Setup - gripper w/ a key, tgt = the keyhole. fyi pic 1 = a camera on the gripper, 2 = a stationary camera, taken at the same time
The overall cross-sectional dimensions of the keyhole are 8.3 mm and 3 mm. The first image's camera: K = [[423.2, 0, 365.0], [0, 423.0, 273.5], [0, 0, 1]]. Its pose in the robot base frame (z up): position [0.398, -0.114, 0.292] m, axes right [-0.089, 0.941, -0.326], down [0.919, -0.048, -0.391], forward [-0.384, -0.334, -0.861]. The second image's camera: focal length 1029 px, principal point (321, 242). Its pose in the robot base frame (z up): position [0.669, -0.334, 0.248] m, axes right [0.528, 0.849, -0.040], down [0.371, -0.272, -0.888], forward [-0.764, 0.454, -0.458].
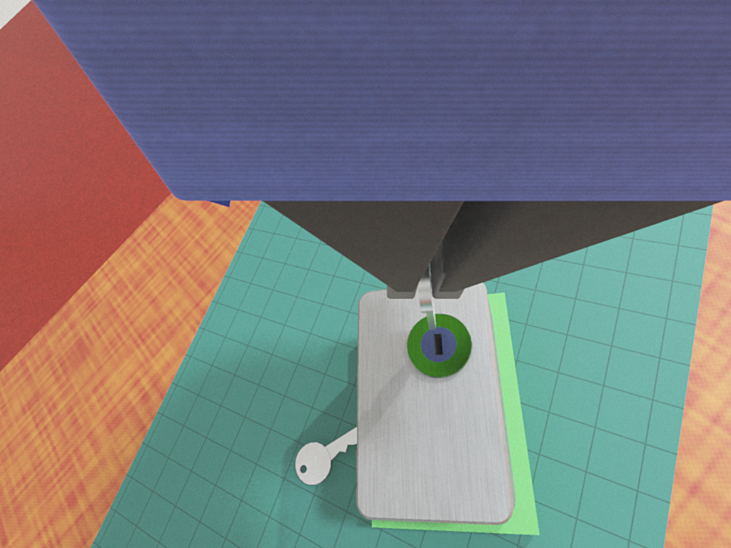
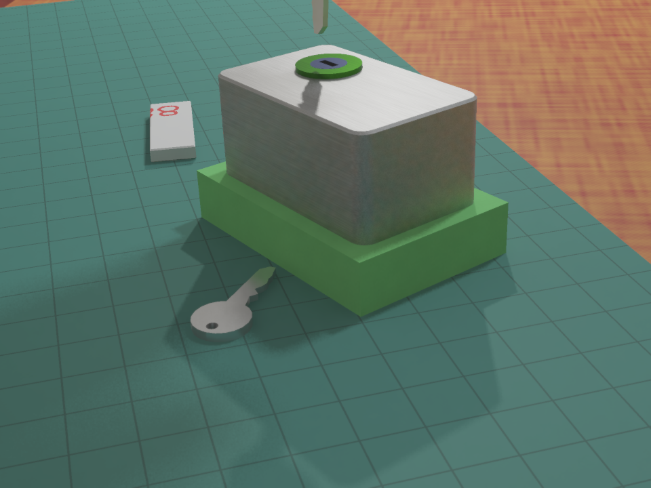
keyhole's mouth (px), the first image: (438, 344)
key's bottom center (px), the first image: (432, 322)
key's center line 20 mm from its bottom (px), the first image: (428, 301)
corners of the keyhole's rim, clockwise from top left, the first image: (433, 334), (441, 333), (443, 354), (435, 355)
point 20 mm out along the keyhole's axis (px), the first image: (427, 329)
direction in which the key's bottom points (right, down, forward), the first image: [0.20, 0.45, 0.87]
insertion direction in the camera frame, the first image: [0.33, 0.39, 0.86]
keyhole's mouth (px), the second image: (328, 63)
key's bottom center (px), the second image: (318, 33)
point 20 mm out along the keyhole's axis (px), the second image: (326, 9)
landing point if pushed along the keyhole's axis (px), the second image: (319, 60)
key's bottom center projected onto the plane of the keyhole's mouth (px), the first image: (437, 330)
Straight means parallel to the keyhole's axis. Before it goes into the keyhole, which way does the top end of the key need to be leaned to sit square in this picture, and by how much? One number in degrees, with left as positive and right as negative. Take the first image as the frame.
8°
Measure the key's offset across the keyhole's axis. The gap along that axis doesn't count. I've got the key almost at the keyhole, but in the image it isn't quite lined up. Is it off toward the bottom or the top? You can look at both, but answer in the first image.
top
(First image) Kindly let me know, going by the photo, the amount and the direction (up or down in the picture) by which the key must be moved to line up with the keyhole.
Down, 6 mm
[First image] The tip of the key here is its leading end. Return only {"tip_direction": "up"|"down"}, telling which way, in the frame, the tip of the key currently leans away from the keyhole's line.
{"tip_direction": "down"}
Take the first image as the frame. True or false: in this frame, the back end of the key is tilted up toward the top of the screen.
True
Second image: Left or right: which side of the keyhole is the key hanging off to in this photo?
left
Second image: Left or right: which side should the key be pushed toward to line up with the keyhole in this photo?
right
